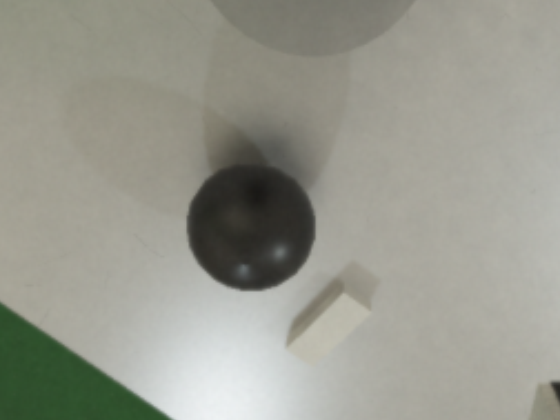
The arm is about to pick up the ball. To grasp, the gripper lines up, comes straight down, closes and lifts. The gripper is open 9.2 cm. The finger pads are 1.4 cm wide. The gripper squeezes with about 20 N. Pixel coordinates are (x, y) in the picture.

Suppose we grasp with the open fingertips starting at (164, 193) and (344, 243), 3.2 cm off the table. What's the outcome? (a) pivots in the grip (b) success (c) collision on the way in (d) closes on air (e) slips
b
